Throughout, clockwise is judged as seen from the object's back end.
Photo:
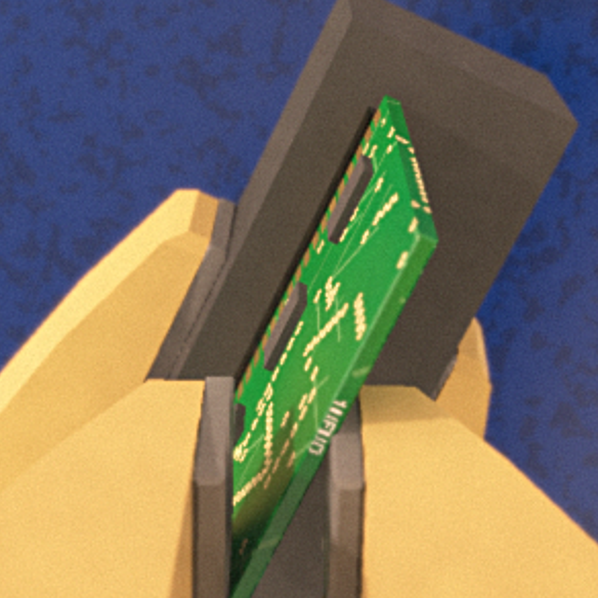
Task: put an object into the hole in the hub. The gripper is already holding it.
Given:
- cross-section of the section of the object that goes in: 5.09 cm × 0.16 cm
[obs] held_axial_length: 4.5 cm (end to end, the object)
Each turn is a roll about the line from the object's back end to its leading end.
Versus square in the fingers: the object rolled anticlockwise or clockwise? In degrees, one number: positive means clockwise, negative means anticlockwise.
24
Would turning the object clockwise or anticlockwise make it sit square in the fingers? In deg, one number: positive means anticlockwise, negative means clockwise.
24
